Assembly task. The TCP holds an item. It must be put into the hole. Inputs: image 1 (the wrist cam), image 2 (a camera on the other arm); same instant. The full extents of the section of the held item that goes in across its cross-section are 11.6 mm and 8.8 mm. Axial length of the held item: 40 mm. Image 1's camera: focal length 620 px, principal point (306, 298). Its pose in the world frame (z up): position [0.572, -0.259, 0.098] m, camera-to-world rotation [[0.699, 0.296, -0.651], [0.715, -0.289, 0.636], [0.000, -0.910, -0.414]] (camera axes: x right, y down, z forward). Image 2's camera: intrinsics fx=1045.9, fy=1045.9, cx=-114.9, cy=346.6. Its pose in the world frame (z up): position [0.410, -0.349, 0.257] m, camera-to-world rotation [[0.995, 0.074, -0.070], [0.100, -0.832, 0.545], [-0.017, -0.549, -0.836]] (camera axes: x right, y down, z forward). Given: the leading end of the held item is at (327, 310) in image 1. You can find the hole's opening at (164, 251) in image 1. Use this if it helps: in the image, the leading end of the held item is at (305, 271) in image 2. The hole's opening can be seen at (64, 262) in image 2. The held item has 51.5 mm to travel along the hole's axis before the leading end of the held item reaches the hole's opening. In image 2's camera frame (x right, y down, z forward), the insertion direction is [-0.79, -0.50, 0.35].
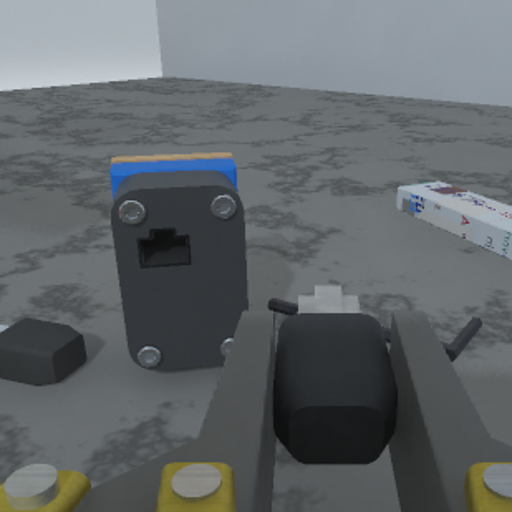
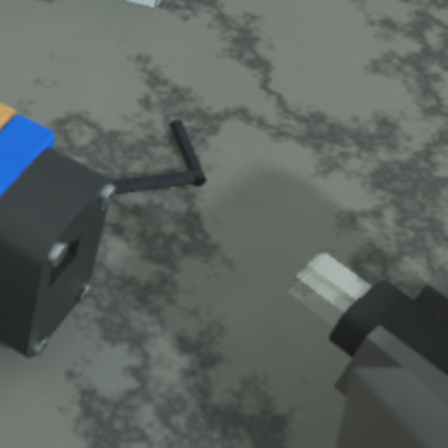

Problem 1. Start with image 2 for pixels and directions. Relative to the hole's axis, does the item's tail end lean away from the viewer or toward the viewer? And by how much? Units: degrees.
Toward, 8°
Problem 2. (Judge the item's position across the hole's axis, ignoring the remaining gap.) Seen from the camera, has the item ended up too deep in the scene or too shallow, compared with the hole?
Too deep
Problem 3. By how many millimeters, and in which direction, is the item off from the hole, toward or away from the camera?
17 mm away from the camera
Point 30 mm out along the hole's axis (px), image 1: (166, 297)
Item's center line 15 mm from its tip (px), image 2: (355, 308)
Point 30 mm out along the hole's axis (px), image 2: (166, 319)
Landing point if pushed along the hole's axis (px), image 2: (128, 180)
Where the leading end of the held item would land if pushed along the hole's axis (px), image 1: (280, 230)
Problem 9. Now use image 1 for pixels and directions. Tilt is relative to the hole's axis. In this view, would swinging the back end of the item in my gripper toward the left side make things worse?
Yes
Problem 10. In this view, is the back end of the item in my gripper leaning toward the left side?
Yes
